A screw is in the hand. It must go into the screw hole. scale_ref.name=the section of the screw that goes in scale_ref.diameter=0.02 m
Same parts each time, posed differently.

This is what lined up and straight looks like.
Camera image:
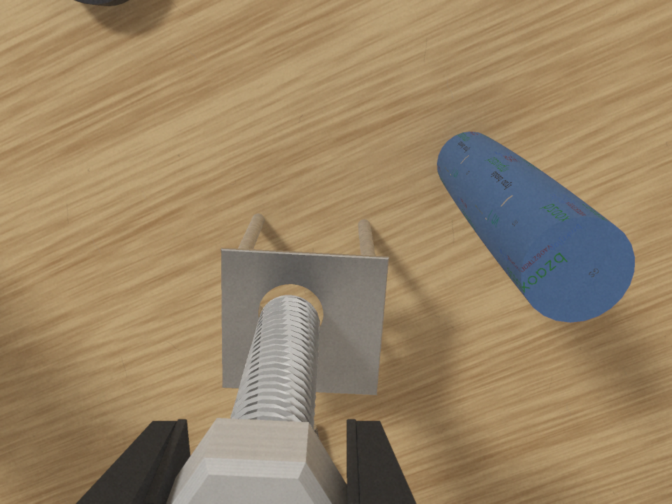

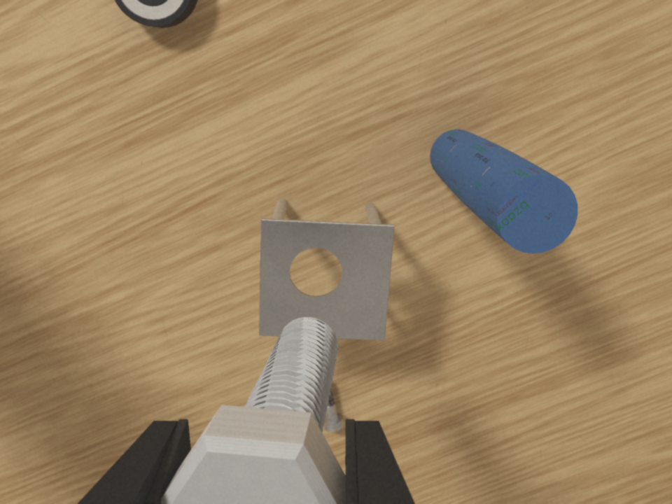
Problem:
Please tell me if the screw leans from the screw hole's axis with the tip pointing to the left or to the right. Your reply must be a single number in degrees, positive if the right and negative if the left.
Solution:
5.9
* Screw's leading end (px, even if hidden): (308, 344)
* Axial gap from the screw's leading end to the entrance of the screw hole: 56.7 mm

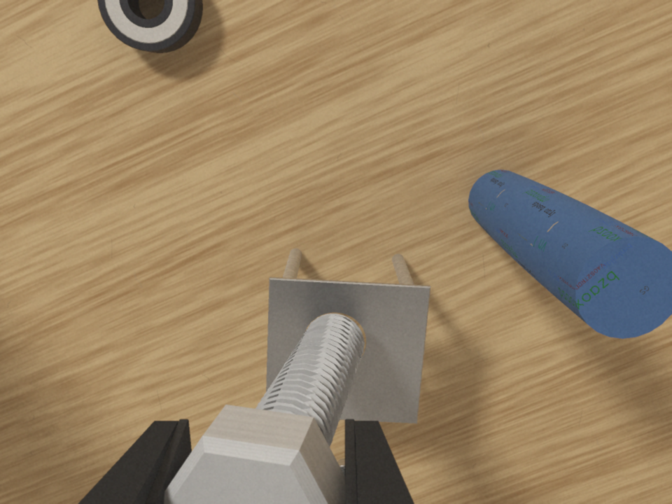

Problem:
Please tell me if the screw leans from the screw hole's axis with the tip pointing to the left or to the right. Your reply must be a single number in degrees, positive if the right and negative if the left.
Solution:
10.2
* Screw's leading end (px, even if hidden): (334, 341)
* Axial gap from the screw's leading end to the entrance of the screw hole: 9.6 mm

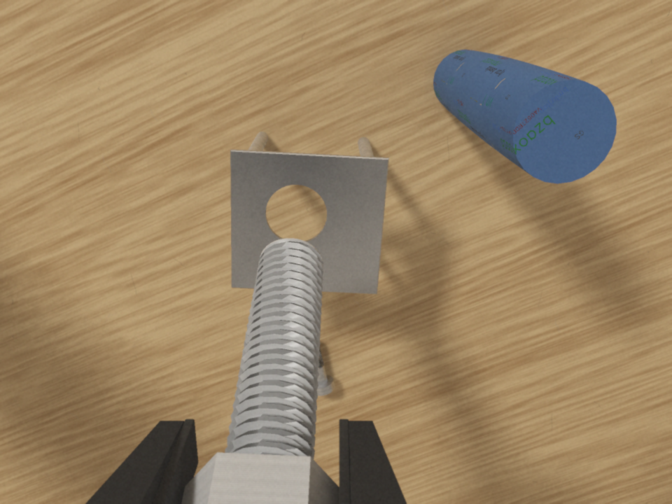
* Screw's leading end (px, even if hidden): (291, 261)
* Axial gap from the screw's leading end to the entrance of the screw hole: 31.9 mm

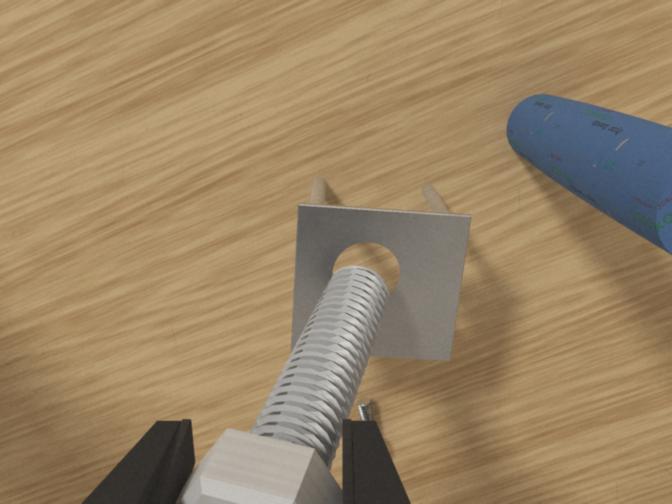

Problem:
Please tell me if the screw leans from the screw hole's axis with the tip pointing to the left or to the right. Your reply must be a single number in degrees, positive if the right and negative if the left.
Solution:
16.4
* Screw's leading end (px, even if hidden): (359, 291)
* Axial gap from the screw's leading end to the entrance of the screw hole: 6.4 mm

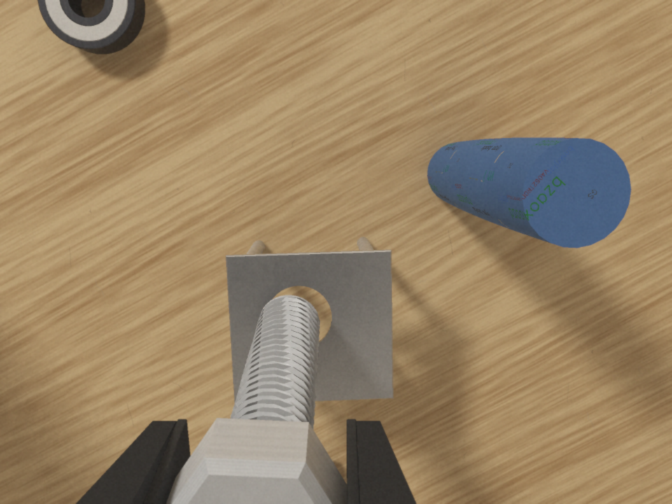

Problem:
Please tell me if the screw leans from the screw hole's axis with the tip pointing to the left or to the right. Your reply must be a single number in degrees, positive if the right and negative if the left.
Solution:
0.5
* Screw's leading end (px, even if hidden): (289, 321)
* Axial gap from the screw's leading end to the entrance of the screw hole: 4.3 mm

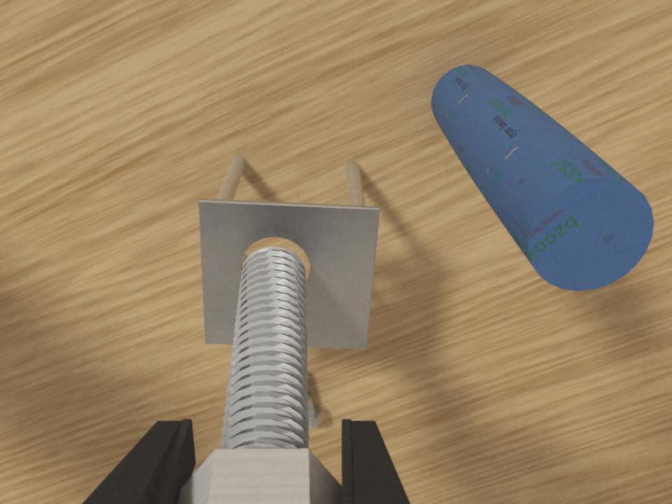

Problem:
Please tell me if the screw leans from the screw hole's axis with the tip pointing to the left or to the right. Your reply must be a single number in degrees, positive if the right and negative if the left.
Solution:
-3.4
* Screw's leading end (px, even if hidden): (273, 271)
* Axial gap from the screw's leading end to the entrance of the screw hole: 1.7 mm

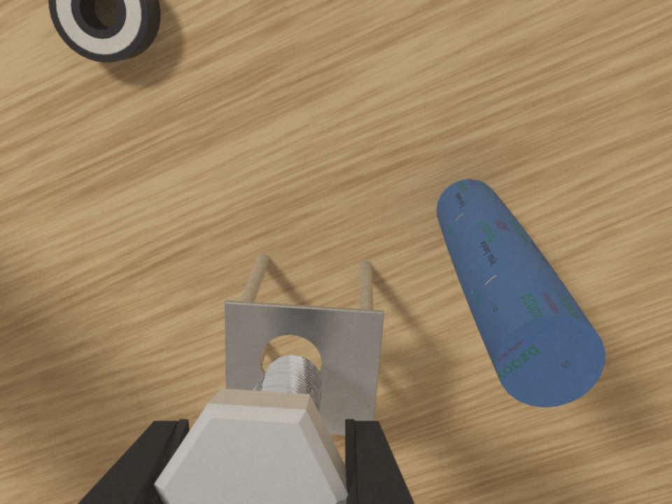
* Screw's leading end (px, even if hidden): (292, 384)
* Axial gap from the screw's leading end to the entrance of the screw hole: 13.3 mm
